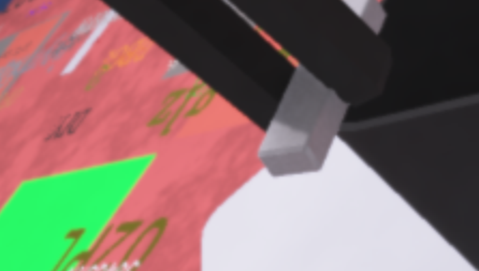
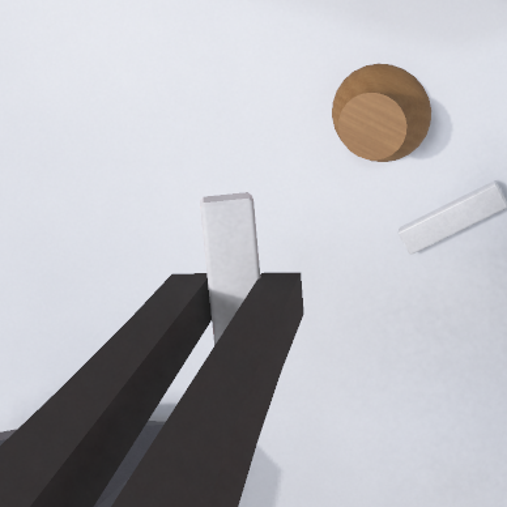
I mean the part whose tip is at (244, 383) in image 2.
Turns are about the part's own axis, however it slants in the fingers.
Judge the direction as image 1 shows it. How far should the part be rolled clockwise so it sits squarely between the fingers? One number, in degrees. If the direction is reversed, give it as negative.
-18.3
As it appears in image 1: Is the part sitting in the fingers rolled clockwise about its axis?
Yes
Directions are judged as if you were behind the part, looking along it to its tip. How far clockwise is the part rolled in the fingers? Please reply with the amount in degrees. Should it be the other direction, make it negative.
-18.3
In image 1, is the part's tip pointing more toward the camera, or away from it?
Toward
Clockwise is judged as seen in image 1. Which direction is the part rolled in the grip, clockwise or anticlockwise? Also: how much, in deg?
Clockwise, 18.3°
